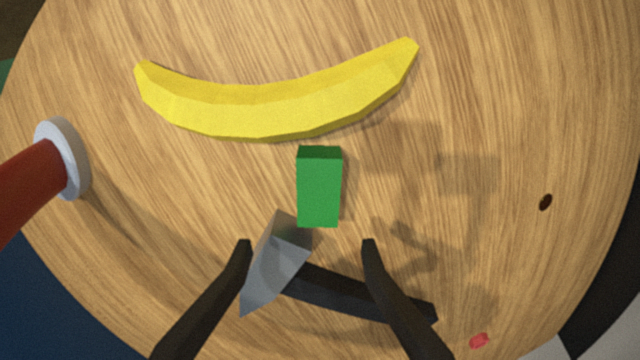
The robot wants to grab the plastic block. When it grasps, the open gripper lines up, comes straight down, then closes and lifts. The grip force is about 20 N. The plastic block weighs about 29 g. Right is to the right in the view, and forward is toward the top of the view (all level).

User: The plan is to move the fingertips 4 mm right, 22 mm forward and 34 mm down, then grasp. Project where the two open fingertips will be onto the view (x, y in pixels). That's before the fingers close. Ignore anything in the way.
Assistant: [265, 186] and [363, 185]

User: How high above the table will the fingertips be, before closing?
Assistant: 18 mm

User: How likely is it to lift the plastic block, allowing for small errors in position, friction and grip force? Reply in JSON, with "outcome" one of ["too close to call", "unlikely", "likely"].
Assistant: {"outcome": "likely"}

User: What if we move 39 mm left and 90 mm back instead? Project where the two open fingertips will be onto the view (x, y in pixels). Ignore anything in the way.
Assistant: [227, 319] and [300, 325]
